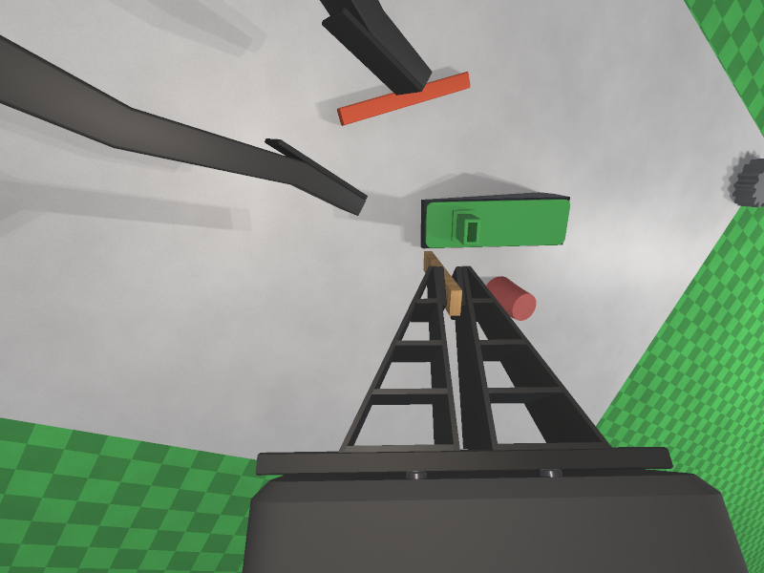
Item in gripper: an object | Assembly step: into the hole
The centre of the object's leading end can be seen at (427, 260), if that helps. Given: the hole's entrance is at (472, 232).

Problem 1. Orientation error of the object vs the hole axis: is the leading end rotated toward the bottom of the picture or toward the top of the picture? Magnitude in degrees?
0 deg

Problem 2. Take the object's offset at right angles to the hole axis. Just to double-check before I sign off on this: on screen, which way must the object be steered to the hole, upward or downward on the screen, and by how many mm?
Upward, 10 mm

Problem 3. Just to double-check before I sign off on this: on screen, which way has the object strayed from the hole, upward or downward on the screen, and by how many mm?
Downward, 10 mm
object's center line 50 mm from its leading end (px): (452, 298)
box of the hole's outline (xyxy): [466, 222, 477, 242]
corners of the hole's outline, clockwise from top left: (468, 222), (477, 222), (476, 242), (466, 242)
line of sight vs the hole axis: 19 deg
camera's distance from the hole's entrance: 19.7 cm
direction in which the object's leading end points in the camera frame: [-0.06, -0.34, 0.94]
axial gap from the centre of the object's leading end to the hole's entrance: 20 mm
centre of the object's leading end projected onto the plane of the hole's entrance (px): (422, 250)
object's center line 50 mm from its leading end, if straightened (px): (448, 298)
